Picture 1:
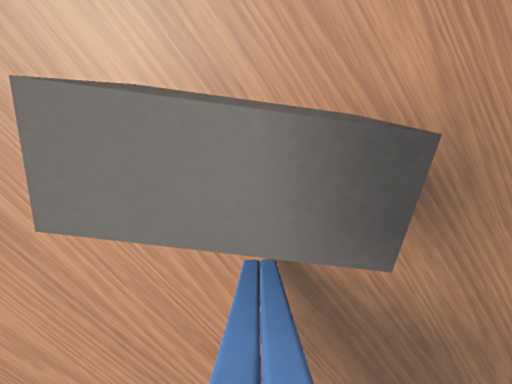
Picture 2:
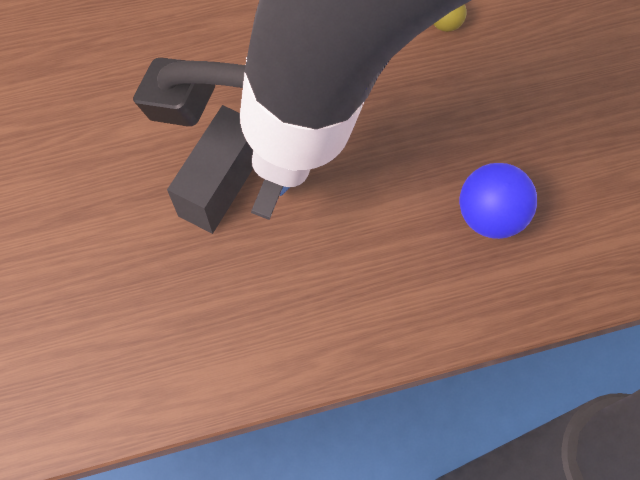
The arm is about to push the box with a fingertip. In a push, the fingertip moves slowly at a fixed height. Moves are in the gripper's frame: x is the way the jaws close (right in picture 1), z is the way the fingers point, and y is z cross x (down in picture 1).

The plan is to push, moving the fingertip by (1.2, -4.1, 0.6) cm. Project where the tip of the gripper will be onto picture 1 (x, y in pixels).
(293, 163)

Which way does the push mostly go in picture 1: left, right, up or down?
up

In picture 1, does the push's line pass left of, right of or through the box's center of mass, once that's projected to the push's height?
Right of it

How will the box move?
It slides, and turns counterclockwise by about 25° (seen from above).
